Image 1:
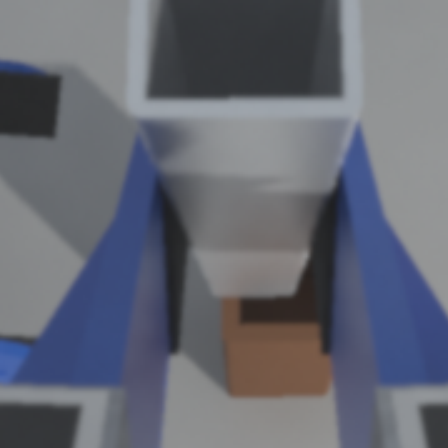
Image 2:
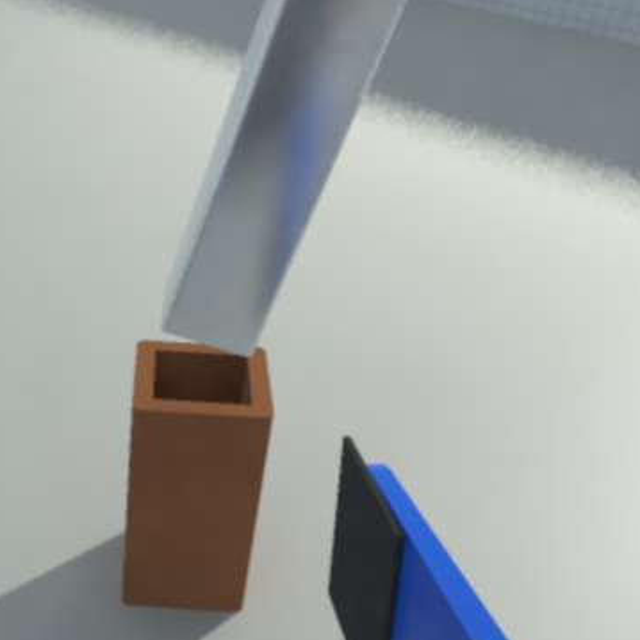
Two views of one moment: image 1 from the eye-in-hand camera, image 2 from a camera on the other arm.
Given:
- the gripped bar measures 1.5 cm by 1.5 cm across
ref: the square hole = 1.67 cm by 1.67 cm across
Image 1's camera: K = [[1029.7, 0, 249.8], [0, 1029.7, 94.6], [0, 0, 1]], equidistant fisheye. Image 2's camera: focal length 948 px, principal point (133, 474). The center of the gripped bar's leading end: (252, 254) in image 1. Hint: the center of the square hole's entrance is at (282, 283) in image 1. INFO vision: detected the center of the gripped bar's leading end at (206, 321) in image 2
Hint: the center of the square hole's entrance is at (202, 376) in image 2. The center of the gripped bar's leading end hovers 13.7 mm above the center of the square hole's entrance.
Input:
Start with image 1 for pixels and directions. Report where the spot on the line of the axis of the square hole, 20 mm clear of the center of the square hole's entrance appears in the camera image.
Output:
(285, 244)
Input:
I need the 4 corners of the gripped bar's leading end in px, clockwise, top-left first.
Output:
(210, 214), (293, 213), (294, 295), (210, 296)
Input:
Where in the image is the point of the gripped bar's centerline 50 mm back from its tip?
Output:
(250, 205)
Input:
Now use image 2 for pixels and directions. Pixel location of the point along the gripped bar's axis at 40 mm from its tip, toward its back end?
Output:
(304, 71)
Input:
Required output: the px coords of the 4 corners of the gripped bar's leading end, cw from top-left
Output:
(163, 287), (248, 313), (252, 358), (160, 331)
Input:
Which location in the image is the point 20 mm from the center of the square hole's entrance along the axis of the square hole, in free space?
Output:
(213, 270)
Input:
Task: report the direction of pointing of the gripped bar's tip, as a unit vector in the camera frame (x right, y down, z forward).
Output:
[-0.29, 0.75, 0.59]
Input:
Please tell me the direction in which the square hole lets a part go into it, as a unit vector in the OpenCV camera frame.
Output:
[-0.05, 0.80, 0.60]
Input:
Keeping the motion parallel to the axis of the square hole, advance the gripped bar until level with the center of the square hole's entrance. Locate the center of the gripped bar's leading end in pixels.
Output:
(199, 394)
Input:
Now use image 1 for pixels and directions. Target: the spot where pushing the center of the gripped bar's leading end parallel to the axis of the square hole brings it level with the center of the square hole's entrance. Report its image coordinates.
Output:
(252, 280)
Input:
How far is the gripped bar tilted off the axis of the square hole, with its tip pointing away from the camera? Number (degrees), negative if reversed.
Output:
14
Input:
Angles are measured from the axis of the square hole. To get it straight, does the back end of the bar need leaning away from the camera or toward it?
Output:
Away from the camera
